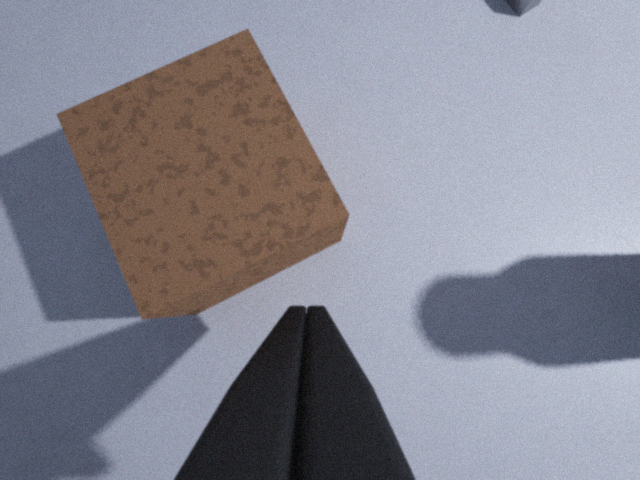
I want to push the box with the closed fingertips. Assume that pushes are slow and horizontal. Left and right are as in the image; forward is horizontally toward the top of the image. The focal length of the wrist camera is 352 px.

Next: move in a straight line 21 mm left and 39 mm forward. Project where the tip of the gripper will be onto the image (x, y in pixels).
[246, 195]

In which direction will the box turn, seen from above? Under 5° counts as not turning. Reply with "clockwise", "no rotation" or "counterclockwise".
counterclockwise

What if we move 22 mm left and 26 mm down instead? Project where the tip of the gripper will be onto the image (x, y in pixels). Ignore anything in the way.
[253, 314]

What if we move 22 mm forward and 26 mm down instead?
[310, 257]

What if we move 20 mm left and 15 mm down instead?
[252, 315]

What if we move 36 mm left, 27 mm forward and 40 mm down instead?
[228, 249]
